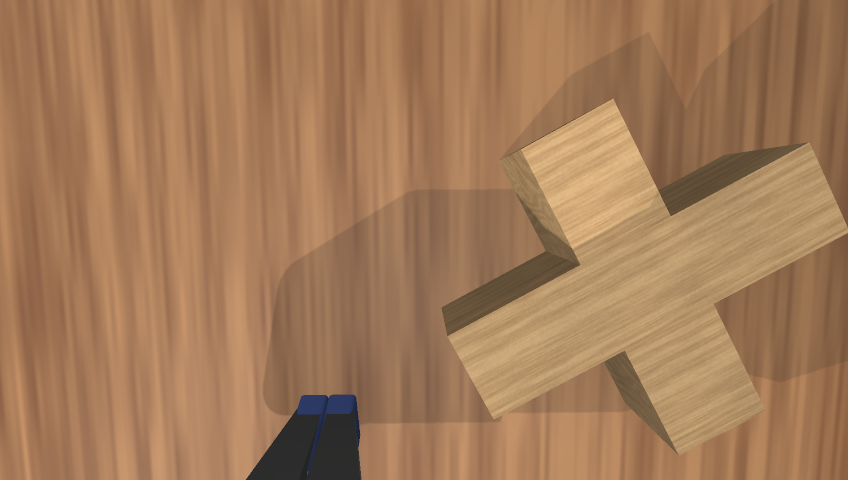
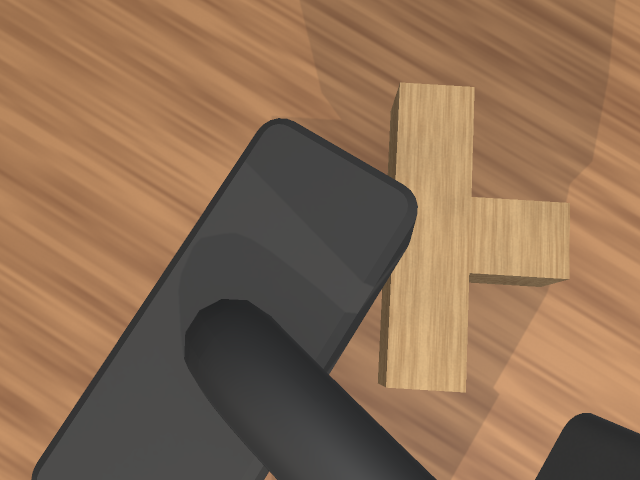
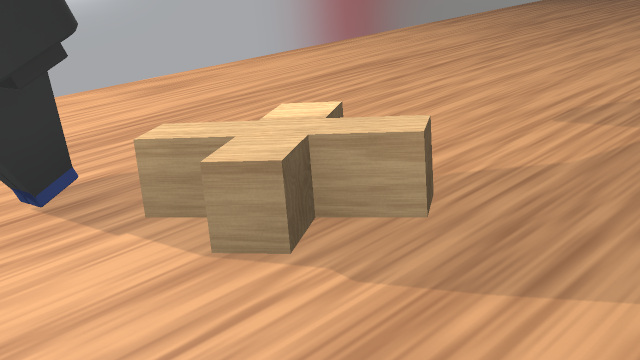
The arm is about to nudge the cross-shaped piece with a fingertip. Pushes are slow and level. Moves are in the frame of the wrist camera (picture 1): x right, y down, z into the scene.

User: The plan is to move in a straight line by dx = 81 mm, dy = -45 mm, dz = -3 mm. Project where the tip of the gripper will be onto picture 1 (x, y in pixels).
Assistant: (585, 278)

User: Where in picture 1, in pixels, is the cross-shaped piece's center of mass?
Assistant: (620, 274)

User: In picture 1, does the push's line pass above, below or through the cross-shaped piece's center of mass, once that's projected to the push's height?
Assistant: Through it

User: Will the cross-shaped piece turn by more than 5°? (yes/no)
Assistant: no
